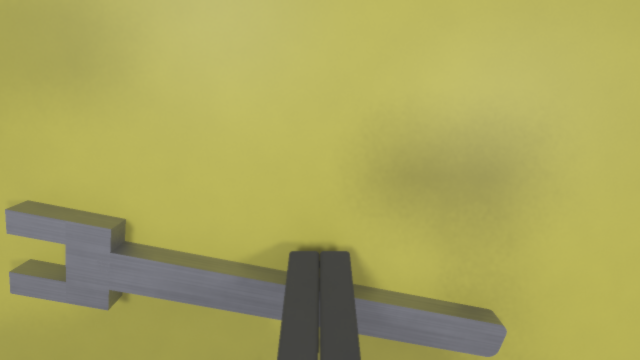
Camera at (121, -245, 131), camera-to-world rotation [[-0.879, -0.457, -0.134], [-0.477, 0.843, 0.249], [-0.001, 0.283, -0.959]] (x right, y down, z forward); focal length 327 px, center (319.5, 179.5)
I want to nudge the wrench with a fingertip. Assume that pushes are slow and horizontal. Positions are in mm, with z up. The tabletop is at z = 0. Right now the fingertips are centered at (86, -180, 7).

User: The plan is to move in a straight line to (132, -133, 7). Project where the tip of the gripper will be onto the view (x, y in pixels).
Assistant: (177, 302)

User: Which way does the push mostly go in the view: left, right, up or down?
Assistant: left

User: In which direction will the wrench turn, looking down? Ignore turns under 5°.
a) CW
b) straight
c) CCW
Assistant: b

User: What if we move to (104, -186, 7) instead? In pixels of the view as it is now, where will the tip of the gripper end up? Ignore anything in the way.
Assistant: (288, 233)

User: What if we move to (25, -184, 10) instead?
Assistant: (445, 319)

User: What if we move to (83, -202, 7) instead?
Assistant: (352, 225)
